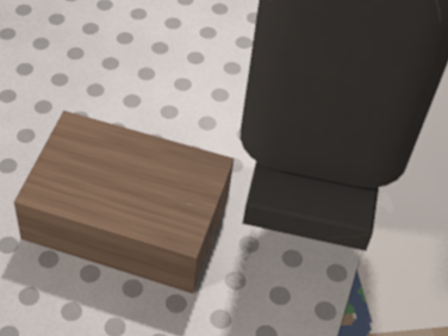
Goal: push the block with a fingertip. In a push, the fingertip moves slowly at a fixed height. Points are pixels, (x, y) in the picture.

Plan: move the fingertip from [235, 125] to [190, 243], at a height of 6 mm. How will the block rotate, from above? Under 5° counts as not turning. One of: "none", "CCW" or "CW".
CW
